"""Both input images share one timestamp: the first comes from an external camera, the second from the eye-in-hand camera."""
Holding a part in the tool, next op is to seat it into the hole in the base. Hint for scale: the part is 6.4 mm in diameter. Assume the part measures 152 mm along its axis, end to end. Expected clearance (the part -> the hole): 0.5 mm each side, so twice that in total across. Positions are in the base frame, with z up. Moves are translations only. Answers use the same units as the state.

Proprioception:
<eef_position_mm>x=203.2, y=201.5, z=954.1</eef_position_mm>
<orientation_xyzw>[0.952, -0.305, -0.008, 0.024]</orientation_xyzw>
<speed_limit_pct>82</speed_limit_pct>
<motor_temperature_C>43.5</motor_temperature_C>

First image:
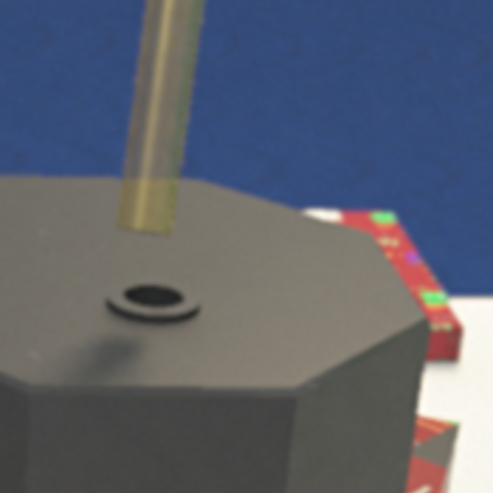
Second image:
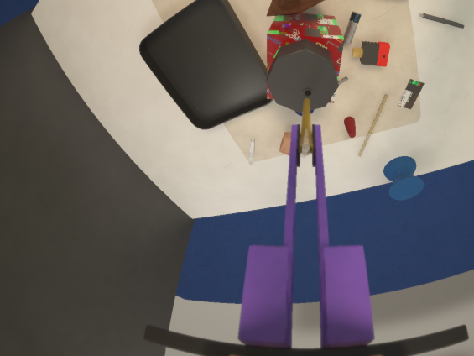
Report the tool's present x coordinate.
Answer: 203.2 mm
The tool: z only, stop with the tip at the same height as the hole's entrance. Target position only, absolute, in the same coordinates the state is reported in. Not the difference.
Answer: x=203.2, y=201.5, z=944.6
